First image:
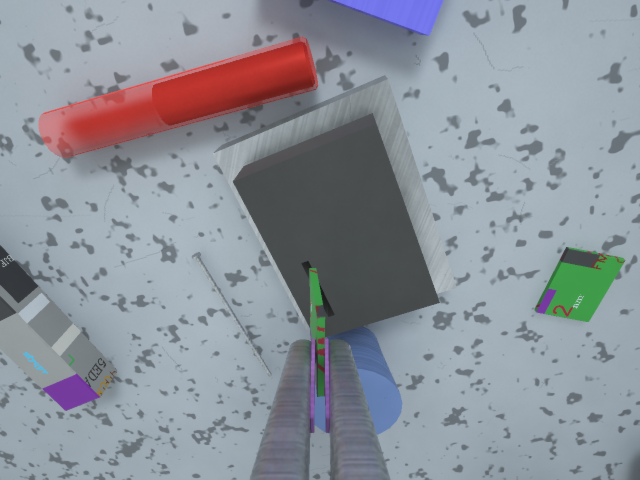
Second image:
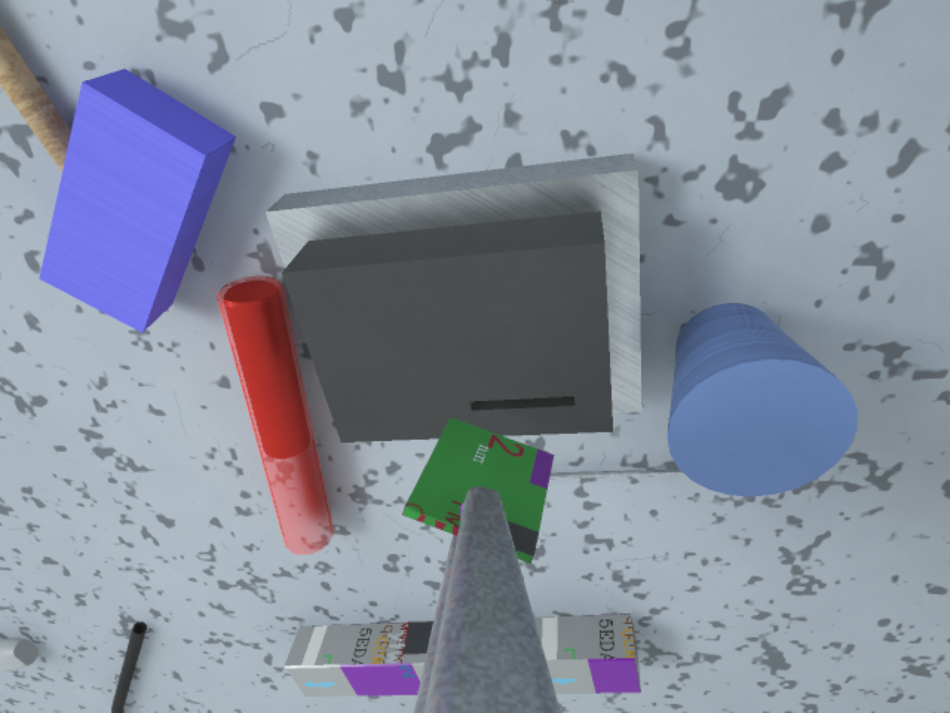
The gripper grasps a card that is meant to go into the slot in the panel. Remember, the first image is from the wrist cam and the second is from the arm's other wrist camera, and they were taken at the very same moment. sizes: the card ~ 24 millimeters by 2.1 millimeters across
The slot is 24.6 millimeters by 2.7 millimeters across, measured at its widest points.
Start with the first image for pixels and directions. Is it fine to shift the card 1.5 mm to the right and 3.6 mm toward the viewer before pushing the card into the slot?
No. That move goes the wrong way. Swing the card's back end 7 degrees to the left and 9 degrees away from the viewer, pivoting on its leading end. Turn it 23 degrees anticlockwise, as seen from its back end. Shift the card 1.5 mm to the right and 3.6 mm away from the viewer. Then push it straight in.
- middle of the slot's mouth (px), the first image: [318, 289]
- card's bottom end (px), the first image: [313, 301]
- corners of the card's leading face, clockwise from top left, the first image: [309, 267], [316, 267], [316, 333], [310, 333]
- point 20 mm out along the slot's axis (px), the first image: [315, 324]
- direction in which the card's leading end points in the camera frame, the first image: [-0.08, -0.32, 0.94]
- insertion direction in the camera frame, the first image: [0.05, -0.45, 0.89]
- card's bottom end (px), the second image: [500, 439]
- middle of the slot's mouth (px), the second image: [521, 403]
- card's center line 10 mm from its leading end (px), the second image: [491, 464]
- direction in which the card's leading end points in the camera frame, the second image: [0.22, -0.41, 0.89]
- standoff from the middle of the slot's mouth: 12.7 mm
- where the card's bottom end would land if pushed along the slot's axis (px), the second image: [505, 403]
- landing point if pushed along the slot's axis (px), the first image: [315, 281]

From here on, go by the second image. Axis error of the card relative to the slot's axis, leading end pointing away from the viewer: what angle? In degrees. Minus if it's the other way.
9

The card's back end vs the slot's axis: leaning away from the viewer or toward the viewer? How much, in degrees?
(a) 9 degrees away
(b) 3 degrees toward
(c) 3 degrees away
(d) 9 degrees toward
d
